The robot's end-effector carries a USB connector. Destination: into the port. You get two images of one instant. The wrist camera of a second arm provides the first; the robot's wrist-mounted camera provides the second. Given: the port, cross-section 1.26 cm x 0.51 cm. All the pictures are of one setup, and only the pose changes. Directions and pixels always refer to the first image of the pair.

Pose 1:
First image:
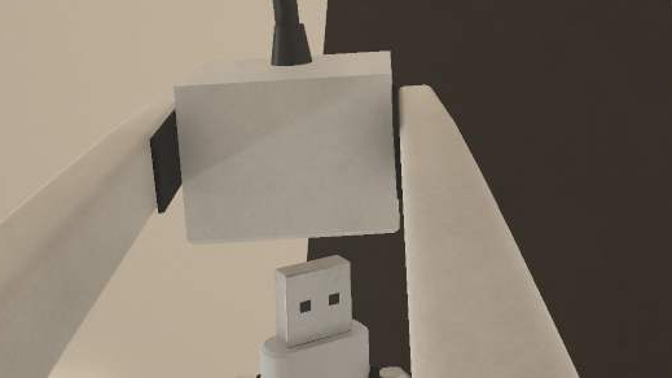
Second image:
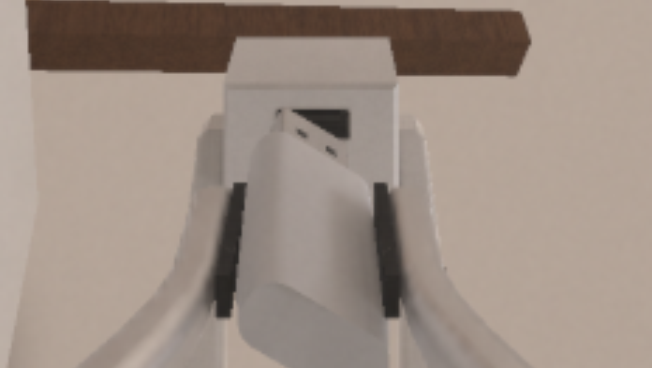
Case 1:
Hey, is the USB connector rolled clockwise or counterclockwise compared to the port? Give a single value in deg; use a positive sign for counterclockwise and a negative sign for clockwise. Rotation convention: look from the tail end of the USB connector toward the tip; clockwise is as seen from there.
-32
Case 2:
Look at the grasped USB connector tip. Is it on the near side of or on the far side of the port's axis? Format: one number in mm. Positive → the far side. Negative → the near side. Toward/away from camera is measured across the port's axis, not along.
2.9
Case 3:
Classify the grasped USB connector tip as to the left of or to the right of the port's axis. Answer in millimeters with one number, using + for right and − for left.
0.9
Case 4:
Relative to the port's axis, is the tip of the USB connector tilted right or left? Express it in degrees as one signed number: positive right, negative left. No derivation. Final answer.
2
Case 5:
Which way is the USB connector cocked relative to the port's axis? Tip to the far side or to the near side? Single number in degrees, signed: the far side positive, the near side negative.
1
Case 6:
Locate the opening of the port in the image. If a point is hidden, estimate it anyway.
(302, 206)
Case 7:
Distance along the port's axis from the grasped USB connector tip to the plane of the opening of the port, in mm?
11.0 mm

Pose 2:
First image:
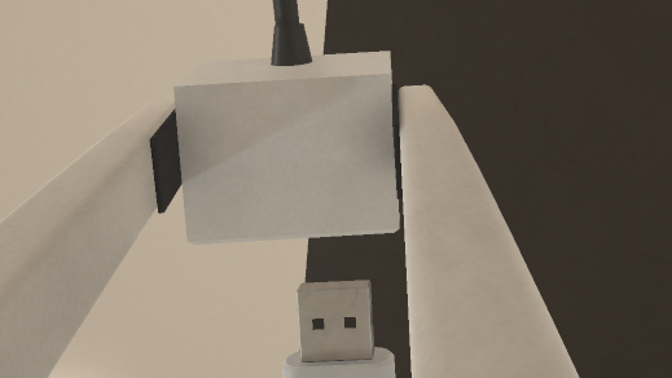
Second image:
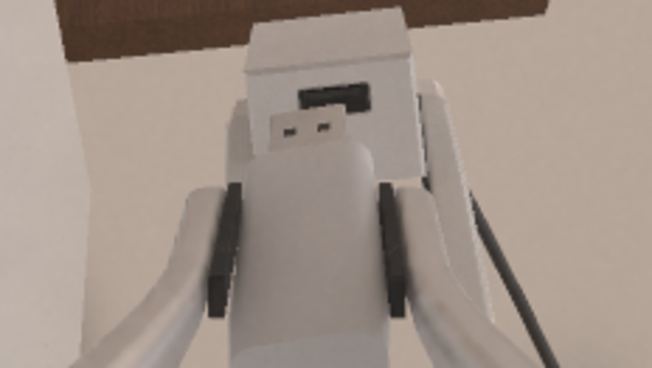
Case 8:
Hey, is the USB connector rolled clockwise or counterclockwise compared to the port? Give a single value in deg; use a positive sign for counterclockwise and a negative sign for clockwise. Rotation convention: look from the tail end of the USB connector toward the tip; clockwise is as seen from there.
3
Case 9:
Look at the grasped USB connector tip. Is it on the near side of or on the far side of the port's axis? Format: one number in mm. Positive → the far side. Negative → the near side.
3.8
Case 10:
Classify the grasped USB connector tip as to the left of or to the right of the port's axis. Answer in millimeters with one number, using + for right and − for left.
4.2
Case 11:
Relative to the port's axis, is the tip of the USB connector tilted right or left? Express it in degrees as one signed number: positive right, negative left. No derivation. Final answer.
1
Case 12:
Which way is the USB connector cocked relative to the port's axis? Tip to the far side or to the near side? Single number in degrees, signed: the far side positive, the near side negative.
7
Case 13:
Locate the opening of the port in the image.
(302, 206)
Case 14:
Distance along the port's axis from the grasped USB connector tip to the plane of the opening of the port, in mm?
15.1 mm

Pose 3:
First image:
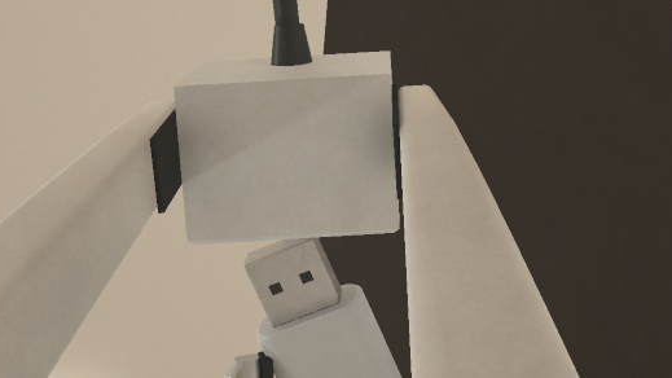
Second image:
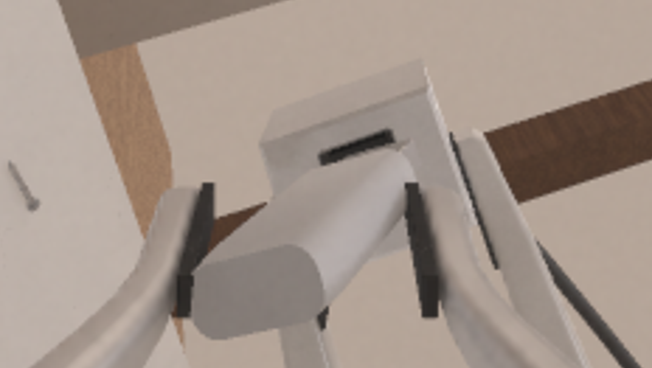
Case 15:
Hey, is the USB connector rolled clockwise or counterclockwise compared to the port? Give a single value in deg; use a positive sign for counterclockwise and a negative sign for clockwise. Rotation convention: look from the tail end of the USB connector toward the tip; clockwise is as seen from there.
1
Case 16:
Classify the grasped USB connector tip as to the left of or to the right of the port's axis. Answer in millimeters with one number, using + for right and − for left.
-4.2
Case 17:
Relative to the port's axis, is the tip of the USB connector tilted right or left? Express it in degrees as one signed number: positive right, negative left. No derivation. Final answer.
-19
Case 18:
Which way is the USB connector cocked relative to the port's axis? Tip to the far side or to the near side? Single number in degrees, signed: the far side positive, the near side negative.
-3
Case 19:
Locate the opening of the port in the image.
(302, 206)
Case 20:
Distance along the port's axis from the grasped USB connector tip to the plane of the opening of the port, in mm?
6.3 mm
